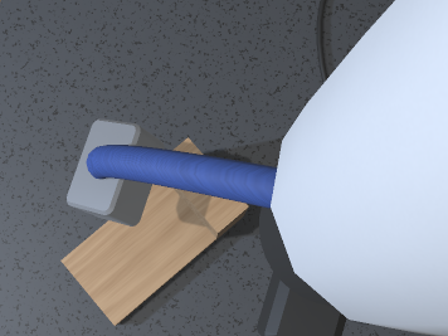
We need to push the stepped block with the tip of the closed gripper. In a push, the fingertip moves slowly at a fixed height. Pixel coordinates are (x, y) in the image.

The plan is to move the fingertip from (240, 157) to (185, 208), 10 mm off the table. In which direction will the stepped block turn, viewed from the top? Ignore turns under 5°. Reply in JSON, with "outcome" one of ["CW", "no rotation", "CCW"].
{"outcome": "no rotation"}
